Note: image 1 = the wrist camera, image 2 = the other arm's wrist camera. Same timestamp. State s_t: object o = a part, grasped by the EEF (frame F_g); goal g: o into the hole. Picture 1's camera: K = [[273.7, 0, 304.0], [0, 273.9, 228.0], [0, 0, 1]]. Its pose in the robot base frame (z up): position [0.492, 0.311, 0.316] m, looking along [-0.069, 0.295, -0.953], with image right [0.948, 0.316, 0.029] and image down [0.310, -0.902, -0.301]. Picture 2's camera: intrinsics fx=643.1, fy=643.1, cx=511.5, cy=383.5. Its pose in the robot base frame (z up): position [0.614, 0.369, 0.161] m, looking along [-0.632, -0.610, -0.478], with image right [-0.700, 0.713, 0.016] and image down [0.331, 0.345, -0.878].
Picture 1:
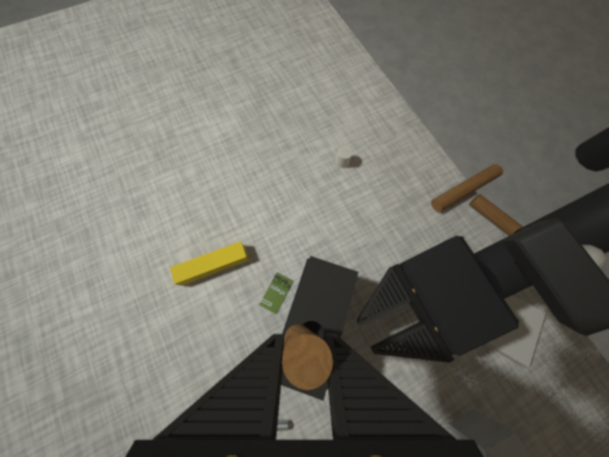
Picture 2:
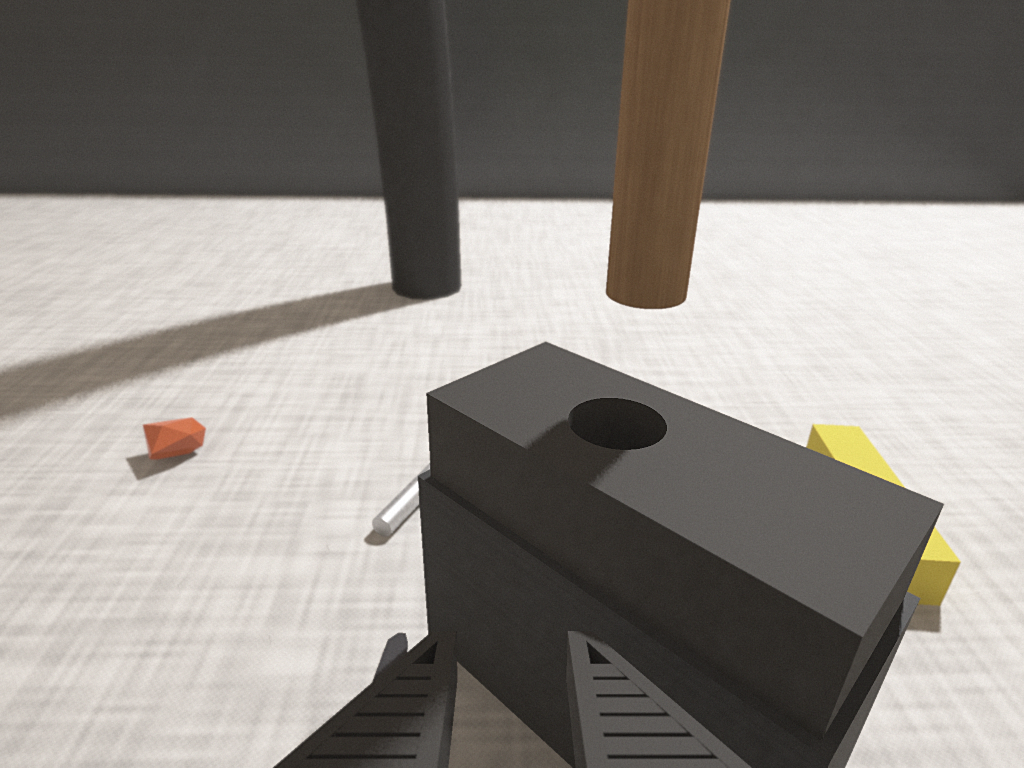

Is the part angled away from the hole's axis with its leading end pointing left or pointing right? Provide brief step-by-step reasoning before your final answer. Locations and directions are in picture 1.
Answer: Leading end at (297, 337)
50 mm back along its center line: (300, 345)
If it were straight, that would be at (298, 345)
The difference has a component of 2.9 px right
At about 1.92 px/mm, that's 2.9 / 1.92 = 1.5 mm
Its rear end leans asin(1.5 / 50) = 2° that way, so its leading end points left
Answer: left

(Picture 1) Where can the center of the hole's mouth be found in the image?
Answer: (311, 335)

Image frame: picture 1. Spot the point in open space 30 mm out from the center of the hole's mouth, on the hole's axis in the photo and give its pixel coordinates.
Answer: (313, 338)

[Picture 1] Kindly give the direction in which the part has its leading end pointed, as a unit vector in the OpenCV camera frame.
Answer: [-0.06, 0.30, 0.95]

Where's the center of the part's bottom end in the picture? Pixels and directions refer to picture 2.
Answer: (645, 293)

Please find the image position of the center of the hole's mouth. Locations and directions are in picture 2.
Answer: (617, 422)

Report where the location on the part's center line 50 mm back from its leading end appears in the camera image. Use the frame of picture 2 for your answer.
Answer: (674, 34)

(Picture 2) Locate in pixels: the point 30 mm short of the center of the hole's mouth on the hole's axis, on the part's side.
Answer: (631, 296)

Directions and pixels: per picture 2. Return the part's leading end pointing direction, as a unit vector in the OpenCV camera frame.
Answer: [0.00, 0.87, 0.50]

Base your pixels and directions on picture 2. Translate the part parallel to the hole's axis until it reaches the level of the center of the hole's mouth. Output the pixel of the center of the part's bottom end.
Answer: (632, 400)

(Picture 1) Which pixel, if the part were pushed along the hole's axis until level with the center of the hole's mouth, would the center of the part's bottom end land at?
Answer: (297, 335)

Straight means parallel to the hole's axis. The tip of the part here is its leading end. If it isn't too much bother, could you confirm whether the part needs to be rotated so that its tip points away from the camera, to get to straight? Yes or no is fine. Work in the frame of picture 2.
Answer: No

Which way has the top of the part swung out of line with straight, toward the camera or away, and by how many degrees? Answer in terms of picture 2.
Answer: Toward the camera, 2°
